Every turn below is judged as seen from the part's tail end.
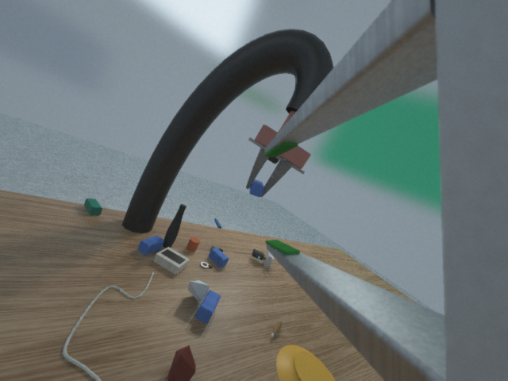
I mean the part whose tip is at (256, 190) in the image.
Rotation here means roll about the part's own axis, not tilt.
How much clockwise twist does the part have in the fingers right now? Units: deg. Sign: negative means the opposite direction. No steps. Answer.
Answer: 12.1

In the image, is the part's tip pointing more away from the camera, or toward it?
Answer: Toward
